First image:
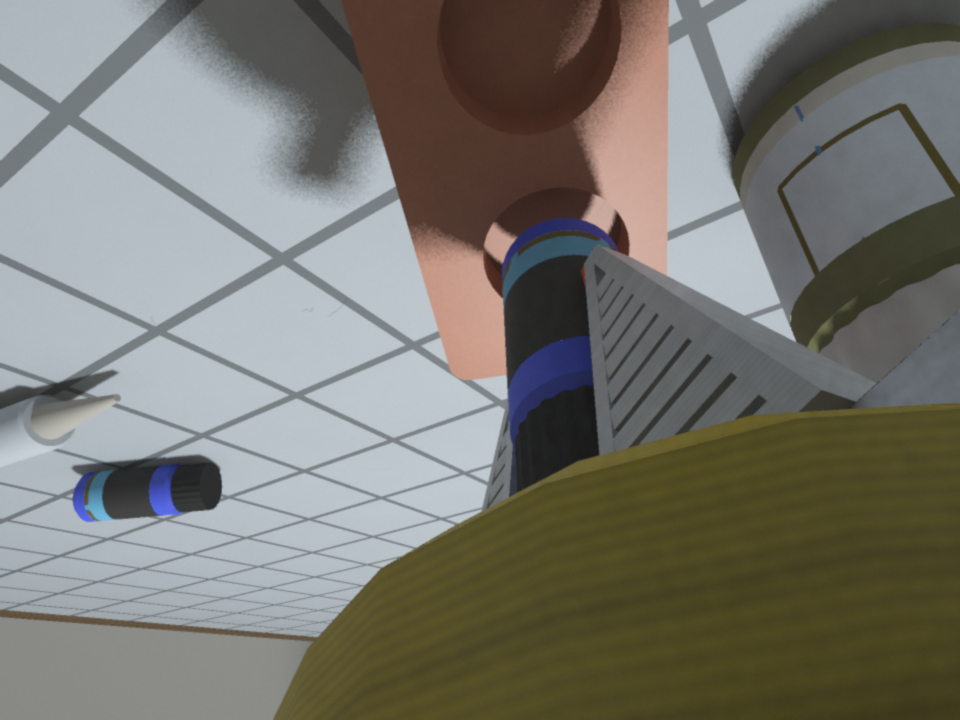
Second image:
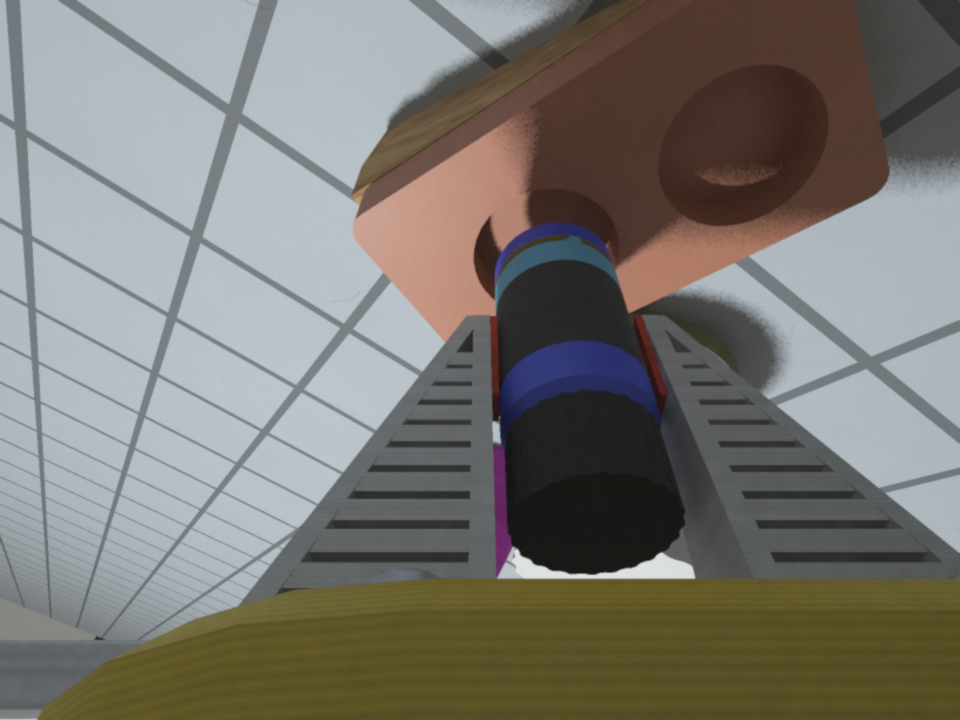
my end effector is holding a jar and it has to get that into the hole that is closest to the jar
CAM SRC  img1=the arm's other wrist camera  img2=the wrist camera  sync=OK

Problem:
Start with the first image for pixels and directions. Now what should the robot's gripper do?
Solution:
It's lined up and straight, so slide it straight in.
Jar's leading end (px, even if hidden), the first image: [559, 265]
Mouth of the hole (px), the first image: [555, 256]
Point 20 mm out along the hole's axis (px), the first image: [568, 321]
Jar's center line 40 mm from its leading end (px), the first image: [591, 433]
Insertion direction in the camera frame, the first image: [0.00, -0.64, 0.77]
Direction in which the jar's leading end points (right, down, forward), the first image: [0.00, -0.64, 0.77]
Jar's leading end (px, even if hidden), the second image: [552, 269]
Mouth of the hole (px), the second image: [546, 257]
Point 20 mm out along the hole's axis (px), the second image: [557, 323]
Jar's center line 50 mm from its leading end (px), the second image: [591, 503]
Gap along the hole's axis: 4.1 mm
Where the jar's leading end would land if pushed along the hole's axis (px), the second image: [550, 257]
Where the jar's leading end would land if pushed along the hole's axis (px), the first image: [557, 253]
